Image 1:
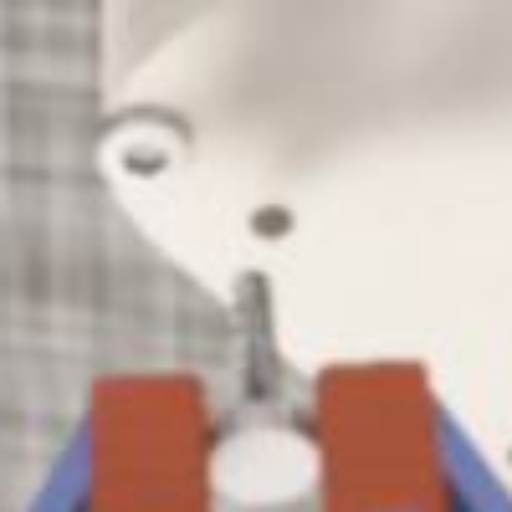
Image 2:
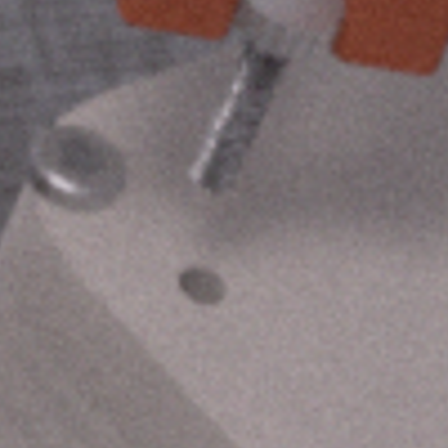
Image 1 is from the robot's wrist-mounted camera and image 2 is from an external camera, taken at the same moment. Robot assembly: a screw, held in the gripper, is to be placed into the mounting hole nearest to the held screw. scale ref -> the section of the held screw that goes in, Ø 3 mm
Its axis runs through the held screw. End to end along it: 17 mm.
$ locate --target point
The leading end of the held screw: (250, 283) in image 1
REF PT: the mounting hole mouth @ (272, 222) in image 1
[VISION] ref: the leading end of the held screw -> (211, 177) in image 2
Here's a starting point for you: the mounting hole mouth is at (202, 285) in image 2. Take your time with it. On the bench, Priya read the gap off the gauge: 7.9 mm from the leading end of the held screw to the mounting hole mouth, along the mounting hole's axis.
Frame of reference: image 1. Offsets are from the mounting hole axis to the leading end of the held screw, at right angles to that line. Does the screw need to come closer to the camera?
No.
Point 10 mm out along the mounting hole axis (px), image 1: (279, 323)
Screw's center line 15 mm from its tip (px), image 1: (262, 446)
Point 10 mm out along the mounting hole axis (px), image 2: (249, 179)
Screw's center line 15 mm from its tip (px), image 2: (284, 12)
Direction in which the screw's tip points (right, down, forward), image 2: [-0.38, 0.75, 0.55]
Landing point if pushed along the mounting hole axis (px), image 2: (175, 261)
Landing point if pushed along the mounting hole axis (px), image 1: (246, 204)
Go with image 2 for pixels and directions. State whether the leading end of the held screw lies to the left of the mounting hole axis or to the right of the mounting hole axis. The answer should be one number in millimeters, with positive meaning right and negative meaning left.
-2
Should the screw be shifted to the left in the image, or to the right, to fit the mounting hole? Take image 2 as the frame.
It should be shifted to the right.
